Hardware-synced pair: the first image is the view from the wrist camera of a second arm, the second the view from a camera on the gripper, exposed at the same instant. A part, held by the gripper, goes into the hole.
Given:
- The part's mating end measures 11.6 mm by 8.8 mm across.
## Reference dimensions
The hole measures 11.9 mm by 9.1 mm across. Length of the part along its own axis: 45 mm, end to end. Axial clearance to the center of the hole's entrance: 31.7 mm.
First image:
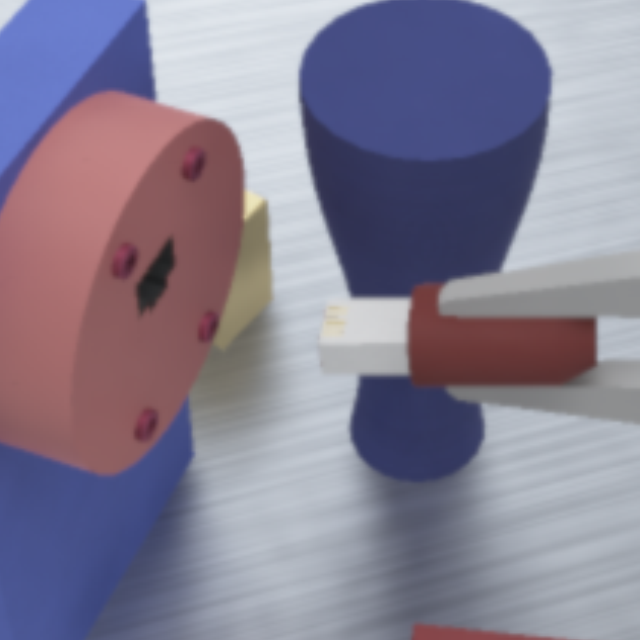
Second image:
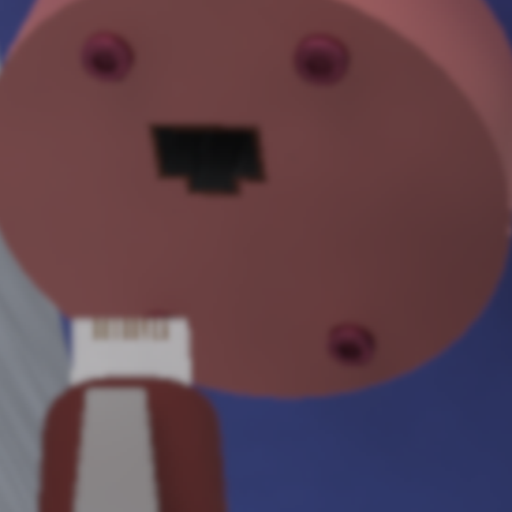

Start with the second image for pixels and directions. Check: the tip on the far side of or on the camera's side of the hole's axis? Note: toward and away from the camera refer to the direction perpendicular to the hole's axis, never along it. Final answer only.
Far side

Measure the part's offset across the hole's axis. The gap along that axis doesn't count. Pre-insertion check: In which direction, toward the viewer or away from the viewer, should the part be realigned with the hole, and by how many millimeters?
Toward the viewer, 1.4 mm

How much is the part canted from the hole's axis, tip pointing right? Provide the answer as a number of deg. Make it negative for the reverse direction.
-12

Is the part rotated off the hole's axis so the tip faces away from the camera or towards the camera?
Away

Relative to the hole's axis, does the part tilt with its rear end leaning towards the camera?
Yes

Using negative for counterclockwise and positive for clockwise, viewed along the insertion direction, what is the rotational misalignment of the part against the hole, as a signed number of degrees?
+8°

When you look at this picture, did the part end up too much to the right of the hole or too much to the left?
left

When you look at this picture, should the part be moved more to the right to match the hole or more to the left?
right
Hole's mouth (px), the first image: x=155, y=275
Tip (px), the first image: x=324, y=336
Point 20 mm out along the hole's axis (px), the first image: x=263, y=308
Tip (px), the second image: x=130, y=343
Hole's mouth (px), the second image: x=207, y=152
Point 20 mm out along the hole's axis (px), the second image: x=167, y=264
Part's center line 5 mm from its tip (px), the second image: x=130, y=372
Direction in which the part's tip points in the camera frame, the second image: [0.00, -0.52, 0.86]
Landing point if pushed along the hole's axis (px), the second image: x=198, y=158
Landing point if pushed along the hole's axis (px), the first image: x=152, y=284

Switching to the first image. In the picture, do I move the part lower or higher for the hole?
Move it higher in the picture.

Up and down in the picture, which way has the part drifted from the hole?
Down
